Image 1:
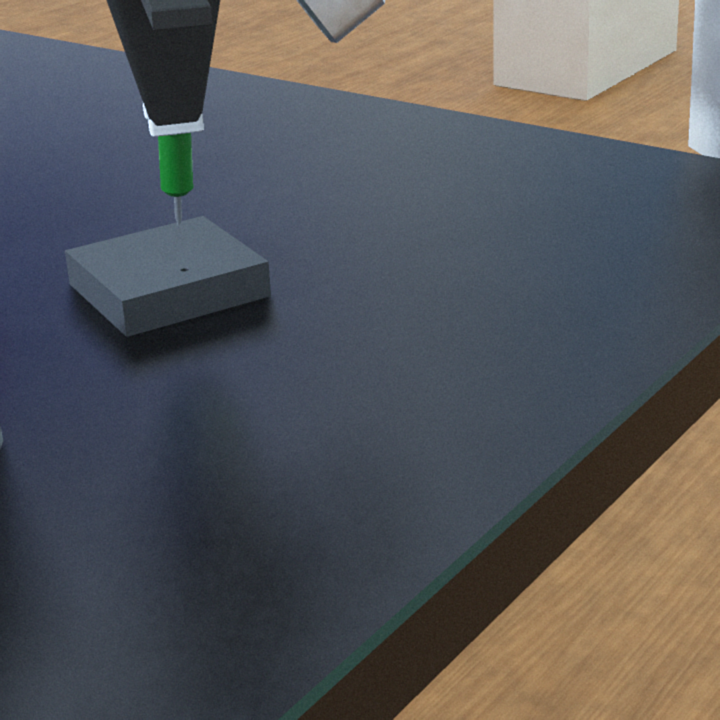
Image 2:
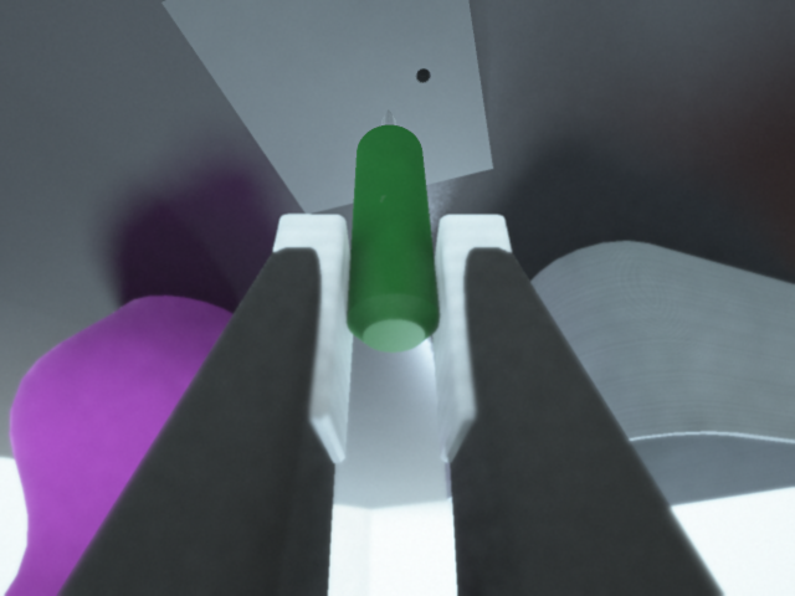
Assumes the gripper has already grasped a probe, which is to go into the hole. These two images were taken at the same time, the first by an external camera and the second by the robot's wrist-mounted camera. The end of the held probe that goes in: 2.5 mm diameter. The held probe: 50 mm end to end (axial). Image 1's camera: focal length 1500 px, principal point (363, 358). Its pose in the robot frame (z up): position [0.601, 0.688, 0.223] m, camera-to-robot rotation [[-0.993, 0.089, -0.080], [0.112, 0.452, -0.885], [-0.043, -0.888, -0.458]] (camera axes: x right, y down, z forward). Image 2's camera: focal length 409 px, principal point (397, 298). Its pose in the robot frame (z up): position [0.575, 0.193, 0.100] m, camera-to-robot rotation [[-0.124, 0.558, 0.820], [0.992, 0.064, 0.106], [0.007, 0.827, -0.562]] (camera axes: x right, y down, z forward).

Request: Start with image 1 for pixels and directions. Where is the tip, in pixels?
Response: (178, 227)
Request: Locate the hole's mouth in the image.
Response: (184, 269)
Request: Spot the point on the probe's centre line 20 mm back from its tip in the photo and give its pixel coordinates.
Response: (176, 173)
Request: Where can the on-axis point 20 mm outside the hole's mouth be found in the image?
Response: (178, 216)
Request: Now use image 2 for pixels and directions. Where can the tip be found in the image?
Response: (388, 110)
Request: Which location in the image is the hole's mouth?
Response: (423, 75)
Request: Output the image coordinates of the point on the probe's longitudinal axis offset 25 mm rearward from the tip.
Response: (390, 195)
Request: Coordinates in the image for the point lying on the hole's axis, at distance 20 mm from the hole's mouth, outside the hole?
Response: (427, 133)
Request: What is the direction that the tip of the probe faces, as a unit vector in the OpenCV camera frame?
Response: [-0.03, -0.80, 0.60]
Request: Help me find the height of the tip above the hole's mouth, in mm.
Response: 13
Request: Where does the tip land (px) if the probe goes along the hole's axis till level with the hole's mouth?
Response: (388, 74)
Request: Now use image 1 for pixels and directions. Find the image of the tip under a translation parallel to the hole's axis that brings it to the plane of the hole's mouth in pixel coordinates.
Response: (182, 261)
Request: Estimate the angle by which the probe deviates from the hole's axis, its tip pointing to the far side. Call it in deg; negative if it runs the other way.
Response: 1
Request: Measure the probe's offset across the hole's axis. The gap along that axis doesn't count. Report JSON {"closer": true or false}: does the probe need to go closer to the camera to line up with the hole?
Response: {"closer": true}
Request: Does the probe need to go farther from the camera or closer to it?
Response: Closer to the camera, by 7 mm.
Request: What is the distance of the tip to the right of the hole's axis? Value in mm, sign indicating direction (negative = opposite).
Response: 0
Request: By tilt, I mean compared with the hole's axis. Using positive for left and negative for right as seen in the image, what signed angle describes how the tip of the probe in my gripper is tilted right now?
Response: 3°
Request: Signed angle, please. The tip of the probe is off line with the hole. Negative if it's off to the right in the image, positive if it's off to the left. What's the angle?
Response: 3°
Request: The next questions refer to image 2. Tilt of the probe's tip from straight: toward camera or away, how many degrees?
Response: Away, 3°
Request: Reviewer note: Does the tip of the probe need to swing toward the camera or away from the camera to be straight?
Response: The tip needs to swing 3° toward the camera.
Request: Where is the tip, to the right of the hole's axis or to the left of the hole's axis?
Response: Left
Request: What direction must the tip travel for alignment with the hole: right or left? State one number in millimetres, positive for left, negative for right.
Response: -7
